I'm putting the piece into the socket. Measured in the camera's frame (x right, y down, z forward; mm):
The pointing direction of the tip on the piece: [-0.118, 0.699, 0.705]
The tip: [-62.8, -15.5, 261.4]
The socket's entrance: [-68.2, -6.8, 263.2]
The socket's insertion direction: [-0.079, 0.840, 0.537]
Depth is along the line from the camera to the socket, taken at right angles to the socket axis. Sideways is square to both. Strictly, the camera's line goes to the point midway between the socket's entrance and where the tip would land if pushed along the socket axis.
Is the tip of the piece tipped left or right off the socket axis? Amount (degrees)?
right, 1 degree
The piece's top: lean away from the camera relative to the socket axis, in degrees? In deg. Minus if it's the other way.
-13
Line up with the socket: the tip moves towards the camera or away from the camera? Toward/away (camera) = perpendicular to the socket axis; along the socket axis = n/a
towards
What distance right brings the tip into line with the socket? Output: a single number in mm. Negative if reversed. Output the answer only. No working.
-5.4
